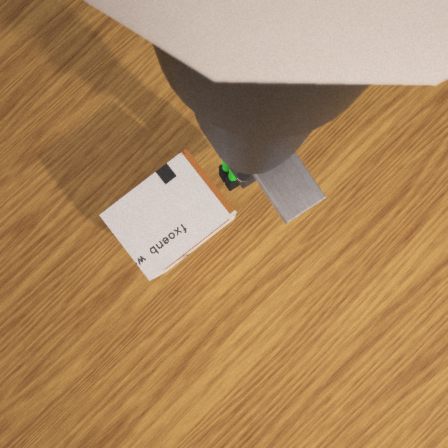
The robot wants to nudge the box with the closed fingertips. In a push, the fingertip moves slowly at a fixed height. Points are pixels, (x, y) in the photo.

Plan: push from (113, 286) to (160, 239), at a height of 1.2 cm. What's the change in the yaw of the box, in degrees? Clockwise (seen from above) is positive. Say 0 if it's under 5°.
0
